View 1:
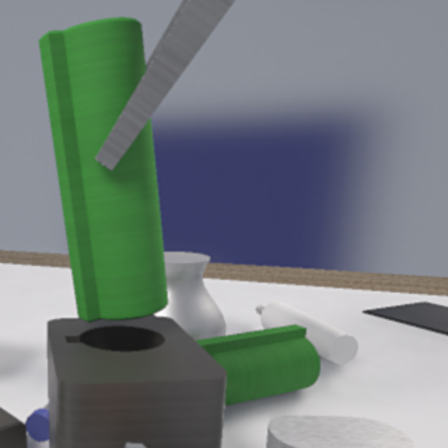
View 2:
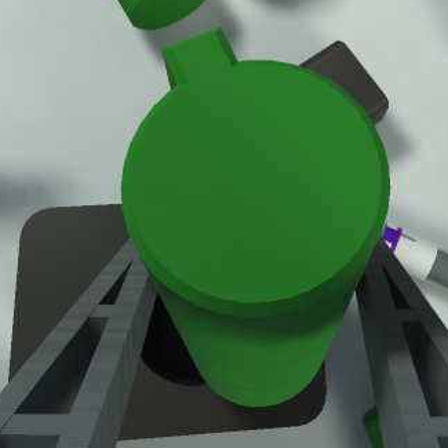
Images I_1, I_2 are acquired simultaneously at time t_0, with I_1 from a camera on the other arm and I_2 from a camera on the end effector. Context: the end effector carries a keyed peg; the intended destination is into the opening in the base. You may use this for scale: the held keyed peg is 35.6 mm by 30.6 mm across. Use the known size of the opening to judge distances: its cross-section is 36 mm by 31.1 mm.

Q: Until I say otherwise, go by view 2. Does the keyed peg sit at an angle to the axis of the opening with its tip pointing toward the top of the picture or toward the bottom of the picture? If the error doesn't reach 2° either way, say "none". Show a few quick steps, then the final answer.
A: Tip at [259, 331]
50 mm back along its center line: [259, 278]
If it were straight, that would be at [259, 320]
The difference has a component of 42.2 px toward the top of the picture
At about 6.35 px/mm, that's 42.2 / 6.35 = 6.6 mm
Its back end leans asin(6.6 / 50) = 8° that way, so its tip points toward the bottom of the picture
Answer: down
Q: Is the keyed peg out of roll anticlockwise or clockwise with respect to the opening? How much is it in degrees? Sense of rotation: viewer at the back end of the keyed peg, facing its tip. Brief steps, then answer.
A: Across its tip, its midline runs from [201, 361] to [315, 303]
Matched to the opening, that would run from [196, 336] to [322, 327]
So it's rolled about 22° anticlockwise
Answer: anticlockwise, 22°
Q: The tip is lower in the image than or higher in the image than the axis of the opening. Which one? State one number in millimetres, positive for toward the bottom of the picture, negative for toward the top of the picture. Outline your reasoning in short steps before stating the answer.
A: Tip at [259, 331], opening at [197, 312]
Gap along the axis ≈ 6.9 mm
Pushed straight in, it lands at [259, 332]
Its miss has a component of 19.9 px toward the bottom of the picture
Scale that way ≈ 4.6 px/mm
Offset = 19.9 / 4.6 = 4.3 mm
Answer: 4.3
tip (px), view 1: [128, 309]
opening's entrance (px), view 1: [121, 337]
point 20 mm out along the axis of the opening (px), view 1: [122, 284]
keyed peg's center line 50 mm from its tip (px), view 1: [113, 178]
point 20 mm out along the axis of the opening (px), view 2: [190, 307]
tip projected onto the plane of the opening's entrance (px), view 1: [128, 326]
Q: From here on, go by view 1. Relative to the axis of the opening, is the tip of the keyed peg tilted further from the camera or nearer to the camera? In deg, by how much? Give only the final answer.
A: further, 1°
